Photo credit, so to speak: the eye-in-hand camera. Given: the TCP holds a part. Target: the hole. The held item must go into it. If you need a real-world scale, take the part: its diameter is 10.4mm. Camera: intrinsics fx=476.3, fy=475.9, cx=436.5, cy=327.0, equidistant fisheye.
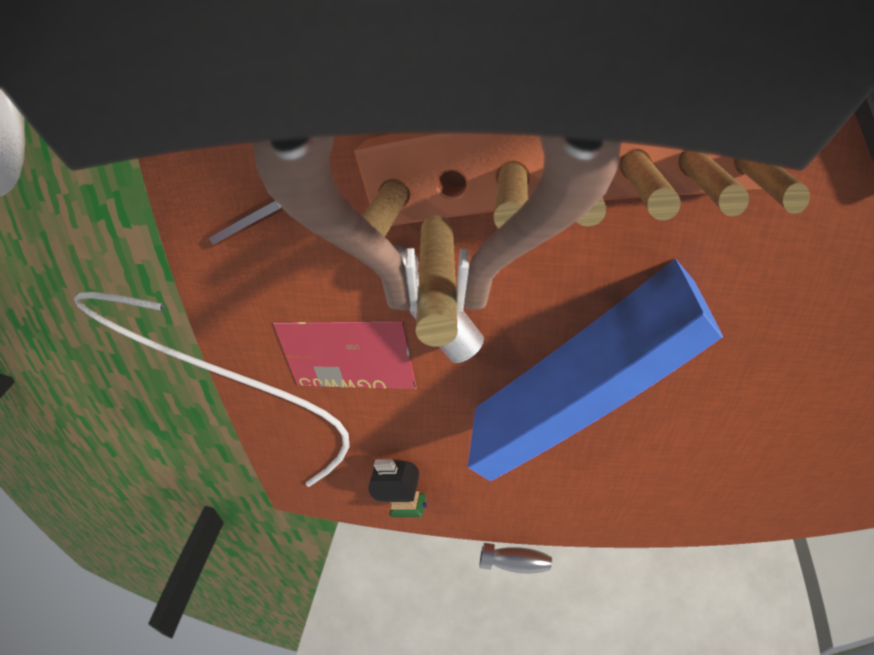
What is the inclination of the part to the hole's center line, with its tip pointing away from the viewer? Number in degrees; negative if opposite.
-0.6
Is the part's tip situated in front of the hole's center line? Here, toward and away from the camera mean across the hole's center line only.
no
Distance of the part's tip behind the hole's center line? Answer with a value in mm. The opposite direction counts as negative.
6.6
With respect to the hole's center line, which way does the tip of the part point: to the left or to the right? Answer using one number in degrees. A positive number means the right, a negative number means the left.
-9.4
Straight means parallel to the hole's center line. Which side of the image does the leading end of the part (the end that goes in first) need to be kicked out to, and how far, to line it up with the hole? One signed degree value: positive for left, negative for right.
-9.4°
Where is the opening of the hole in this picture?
[451, 184]
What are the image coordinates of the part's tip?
[437, 229]
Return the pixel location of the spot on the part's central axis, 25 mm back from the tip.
[437, 270]
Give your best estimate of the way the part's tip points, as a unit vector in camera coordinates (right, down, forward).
[0.00, -0.65, 0.76]
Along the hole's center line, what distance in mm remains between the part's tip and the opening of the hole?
26.5 mm
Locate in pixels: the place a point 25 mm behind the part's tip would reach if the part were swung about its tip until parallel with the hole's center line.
[423, 265]
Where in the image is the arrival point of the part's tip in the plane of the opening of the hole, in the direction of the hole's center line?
[447, 200]
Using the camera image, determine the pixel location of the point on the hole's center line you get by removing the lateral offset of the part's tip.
[441, 211]
